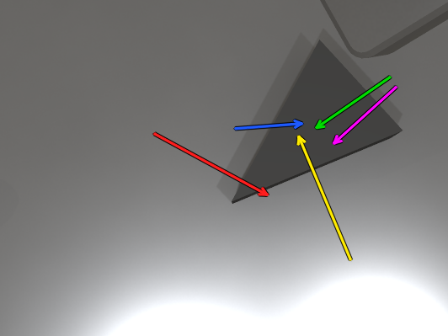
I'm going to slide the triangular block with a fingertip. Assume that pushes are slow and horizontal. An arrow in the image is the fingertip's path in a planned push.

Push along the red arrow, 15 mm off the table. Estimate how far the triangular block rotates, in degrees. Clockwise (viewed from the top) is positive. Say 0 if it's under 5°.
-28
